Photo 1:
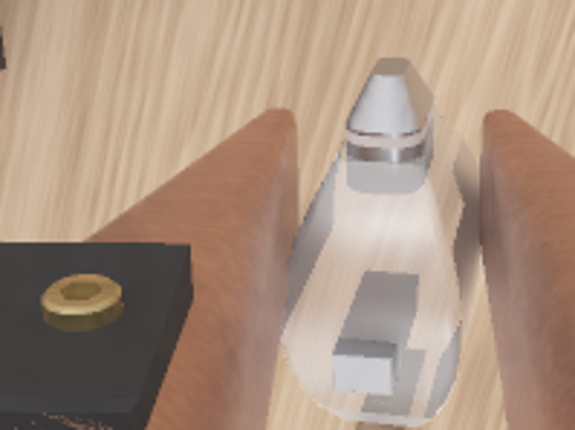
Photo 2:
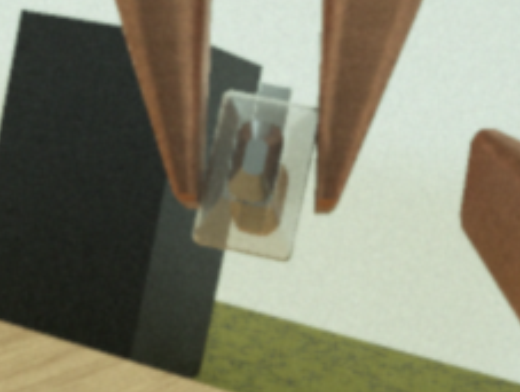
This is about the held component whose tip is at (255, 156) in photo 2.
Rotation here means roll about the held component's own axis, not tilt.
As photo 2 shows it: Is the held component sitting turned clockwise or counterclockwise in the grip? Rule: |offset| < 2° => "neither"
Clockwise
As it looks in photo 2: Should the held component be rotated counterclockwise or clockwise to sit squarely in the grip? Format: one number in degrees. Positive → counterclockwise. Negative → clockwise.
10
